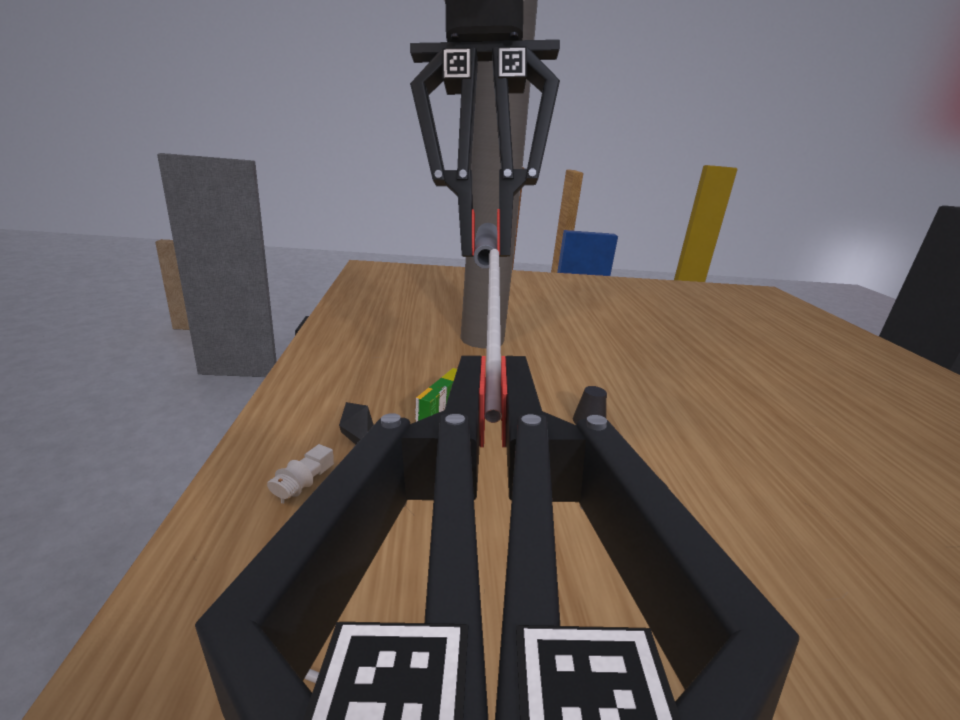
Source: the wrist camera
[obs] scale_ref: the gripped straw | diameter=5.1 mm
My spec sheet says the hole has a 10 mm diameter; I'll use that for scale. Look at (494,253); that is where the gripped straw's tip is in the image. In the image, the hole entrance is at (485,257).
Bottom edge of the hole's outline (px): (485,265)
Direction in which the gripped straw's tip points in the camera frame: [0.03, -0.52, 0.85]
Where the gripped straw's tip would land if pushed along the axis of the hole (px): (494,245)

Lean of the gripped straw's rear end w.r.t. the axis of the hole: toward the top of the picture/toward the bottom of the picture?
Down

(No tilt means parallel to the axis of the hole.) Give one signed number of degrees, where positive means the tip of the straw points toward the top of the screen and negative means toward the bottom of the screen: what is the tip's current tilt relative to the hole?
9

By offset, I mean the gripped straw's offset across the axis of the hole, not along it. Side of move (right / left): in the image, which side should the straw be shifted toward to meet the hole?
Left

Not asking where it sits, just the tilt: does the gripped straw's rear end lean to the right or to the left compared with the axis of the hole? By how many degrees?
0 degrees

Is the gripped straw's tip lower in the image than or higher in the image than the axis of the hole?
Higher

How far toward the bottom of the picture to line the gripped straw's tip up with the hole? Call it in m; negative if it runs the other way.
0.0069
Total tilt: 9 degrees
